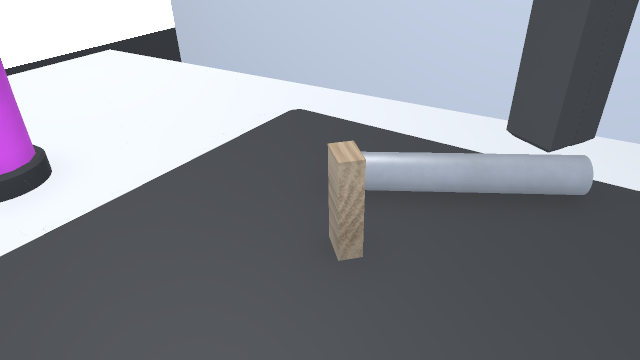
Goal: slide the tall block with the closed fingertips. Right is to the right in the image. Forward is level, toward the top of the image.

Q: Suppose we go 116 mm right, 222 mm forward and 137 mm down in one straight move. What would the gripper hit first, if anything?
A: The solid steel rod
